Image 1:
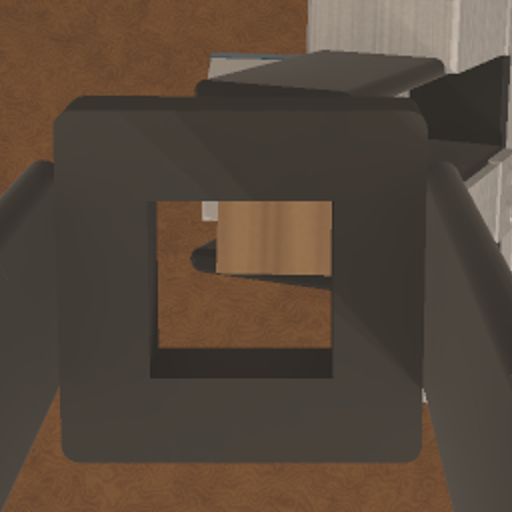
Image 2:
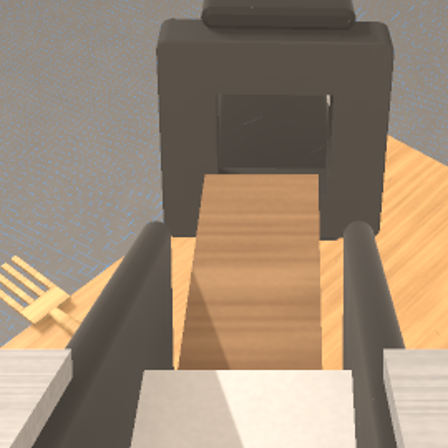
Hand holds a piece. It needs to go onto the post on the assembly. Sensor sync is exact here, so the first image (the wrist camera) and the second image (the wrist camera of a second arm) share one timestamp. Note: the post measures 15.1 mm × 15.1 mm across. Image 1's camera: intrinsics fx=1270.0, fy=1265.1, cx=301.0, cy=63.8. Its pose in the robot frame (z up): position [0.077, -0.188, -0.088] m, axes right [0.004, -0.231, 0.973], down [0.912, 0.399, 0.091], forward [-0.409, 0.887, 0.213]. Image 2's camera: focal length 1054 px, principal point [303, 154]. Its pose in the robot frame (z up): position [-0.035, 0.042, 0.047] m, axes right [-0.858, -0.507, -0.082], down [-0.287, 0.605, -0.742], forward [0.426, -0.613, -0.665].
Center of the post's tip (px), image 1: [278, 216]
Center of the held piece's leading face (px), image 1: [244, 265]
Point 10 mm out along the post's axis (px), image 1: [280, 236]
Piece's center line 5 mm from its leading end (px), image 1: [242, 280]
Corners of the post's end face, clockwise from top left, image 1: [219, 155], [340, 158], [335, 275], [216, 273]
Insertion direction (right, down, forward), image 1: [-0.05, -0.12, 0.99]
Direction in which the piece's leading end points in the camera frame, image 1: [0.00, -0.15, 0.99]
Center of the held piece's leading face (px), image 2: [273, 145]
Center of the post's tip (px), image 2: [262, 220]
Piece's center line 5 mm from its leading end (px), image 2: [273, 130]
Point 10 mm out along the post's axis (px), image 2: [264, 179]
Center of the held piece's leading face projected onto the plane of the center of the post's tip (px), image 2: [269, 245]
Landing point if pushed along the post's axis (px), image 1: [243, 208]
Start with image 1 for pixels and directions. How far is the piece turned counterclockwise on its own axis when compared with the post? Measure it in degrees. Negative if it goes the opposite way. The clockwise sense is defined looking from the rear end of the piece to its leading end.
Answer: 2
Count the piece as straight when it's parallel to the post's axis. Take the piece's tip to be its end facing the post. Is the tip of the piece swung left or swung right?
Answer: It's swung right.
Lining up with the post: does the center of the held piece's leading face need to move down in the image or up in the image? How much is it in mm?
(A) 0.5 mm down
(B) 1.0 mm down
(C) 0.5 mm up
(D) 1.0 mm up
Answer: B
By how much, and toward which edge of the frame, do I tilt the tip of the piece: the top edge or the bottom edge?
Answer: 2° toward the bottom edge
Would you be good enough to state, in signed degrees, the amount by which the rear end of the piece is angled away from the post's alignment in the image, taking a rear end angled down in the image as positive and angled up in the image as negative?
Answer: +2°
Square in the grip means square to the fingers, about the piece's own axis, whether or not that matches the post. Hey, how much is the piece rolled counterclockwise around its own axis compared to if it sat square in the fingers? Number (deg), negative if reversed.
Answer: 0
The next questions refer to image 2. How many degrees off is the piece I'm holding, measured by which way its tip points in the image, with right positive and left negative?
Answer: 2°
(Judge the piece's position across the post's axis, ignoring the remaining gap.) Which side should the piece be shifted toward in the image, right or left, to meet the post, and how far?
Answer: Left, 1.1 mm
